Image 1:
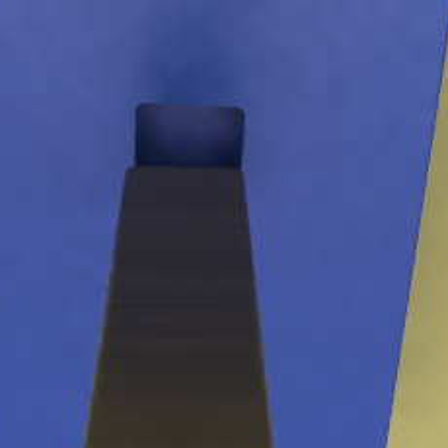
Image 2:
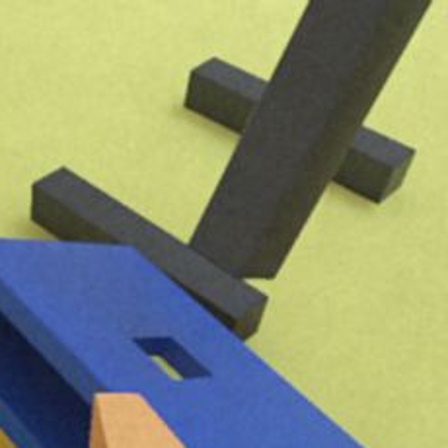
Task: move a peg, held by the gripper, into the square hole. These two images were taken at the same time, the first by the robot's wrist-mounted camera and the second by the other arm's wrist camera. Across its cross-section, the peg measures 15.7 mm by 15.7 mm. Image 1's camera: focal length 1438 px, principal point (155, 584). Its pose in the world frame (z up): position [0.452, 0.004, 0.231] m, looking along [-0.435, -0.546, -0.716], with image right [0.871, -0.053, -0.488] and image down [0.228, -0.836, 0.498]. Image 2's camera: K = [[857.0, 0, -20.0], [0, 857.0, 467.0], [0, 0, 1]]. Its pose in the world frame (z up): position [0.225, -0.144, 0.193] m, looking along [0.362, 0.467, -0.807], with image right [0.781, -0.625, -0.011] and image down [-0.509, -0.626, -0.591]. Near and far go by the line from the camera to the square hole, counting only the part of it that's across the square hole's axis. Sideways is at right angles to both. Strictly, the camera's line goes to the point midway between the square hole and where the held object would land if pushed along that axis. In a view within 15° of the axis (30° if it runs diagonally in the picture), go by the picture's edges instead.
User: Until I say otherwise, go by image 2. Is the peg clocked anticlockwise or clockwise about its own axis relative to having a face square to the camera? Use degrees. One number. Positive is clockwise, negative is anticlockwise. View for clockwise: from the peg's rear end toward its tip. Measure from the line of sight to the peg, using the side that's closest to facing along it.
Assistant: 28.9

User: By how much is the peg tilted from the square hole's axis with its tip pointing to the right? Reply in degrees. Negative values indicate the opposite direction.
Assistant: 4.0

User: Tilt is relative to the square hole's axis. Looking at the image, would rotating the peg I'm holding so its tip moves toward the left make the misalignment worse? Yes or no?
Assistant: No

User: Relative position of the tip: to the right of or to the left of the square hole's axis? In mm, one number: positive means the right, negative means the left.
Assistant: -0.2

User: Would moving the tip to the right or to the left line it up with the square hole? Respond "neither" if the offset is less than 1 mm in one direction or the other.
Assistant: neither

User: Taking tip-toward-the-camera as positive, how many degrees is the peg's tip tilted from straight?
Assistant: 3.0 degrees
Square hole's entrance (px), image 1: (188, 159)
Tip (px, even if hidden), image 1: (183, 225)
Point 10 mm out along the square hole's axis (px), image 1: (186, 183)
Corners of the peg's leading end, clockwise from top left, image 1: (128, 168), (240, 170), (236, 279), (128, 277)
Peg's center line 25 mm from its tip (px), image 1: (181, 287)
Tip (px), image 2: (230, 263)
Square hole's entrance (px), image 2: (172, 357)
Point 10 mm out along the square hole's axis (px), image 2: (194, 322)
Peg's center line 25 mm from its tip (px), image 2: (288, 153)
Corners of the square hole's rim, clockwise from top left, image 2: (129, 337), (170, 336), (214, 376), (173, 380)
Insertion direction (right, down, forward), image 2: [-0.37, 0.73, 0.58]
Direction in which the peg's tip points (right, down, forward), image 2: [-0.33, 0.78, 0.52]
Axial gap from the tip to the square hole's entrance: 25.9 mm
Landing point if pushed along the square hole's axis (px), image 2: (171, 356)
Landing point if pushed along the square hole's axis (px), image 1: (187, 158)
